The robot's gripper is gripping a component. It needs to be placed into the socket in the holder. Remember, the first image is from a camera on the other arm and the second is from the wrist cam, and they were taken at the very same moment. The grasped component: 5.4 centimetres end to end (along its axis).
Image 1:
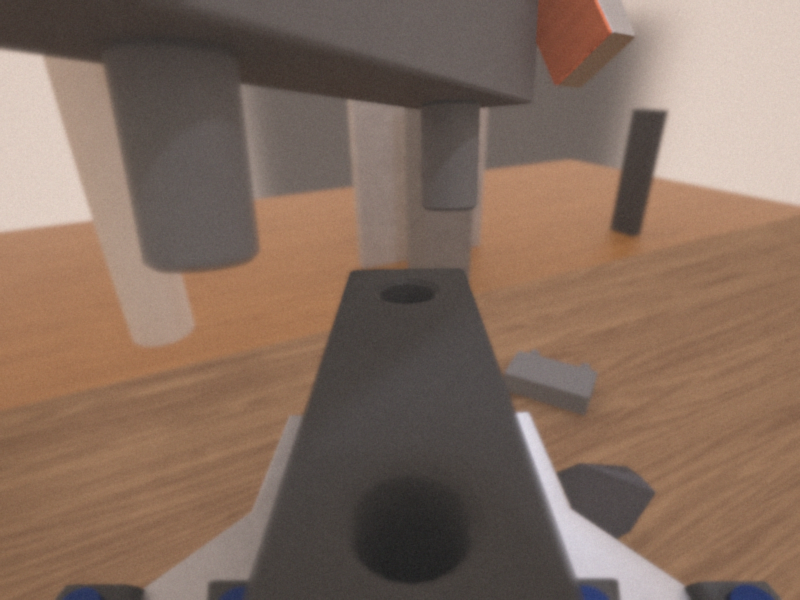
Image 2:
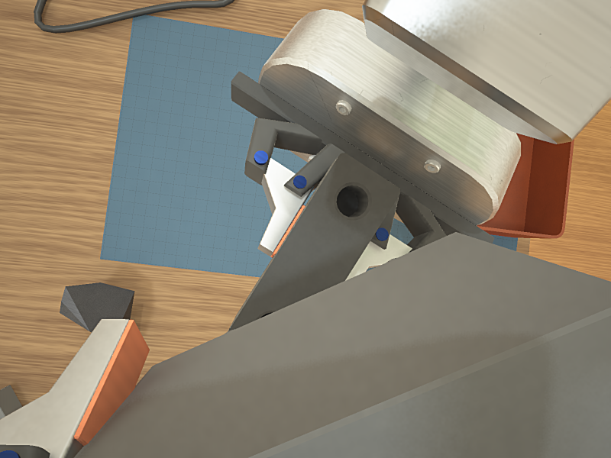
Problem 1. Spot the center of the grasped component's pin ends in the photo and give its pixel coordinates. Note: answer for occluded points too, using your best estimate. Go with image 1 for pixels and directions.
(365, 227)
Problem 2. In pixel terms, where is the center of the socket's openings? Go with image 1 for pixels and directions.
(408, 360)
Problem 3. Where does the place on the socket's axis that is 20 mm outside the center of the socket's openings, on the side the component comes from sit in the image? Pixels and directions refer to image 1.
(405, 189)
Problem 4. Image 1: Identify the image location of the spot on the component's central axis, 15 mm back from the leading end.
(359, 93)
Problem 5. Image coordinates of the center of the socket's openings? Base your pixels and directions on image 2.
(312, 265)
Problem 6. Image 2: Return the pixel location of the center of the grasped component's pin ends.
(316, 310)
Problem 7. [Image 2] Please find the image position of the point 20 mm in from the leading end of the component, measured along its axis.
(319, 348)
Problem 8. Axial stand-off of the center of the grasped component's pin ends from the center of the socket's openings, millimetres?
14 mm
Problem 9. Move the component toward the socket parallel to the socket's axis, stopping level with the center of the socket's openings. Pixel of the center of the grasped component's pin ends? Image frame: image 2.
(312, 297)
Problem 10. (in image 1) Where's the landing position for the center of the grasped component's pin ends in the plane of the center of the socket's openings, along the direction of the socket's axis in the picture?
(371, 330)
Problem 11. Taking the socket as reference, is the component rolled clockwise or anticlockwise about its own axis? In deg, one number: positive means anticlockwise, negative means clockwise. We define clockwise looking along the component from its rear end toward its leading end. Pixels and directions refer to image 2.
-33
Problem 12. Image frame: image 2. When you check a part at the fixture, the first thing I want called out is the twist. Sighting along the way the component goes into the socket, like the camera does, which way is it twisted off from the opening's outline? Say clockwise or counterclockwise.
clockwise
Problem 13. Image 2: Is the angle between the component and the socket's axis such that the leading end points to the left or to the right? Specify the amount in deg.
3 deg right
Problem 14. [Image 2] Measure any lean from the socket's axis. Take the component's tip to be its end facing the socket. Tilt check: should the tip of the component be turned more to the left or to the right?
left
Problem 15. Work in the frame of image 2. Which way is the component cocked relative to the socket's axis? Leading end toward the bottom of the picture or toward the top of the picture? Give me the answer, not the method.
up
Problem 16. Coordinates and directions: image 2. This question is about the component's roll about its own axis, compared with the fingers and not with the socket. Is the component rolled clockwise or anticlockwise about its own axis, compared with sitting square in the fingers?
anticlockwise
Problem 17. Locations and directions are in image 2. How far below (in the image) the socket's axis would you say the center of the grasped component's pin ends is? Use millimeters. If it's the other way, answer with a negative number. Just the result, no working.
+9
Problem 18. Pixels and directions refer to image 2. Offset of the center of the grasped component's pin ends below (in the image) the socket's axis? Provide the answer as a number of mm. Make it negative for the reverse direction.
+9
